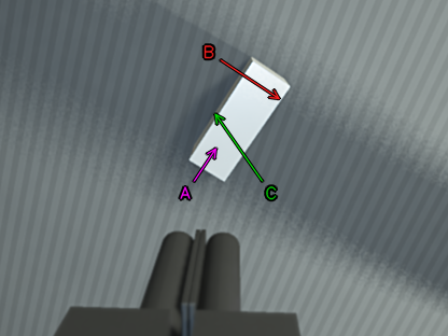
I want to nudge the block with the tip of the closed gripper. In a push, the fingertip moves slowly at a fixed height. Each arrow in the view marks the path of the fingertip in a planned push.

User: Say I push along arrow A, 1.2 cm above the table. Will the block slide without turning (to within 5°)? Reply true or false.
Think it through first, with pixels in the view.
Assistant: The push goes from (194, 181) to (215, 148).
In the view, it goes mostly up.
The center of mass is at (238, 118).
The push's line passes through the center of mass.
Pushing up, through the center of mass, slides it with almost no turn.
Answer: true
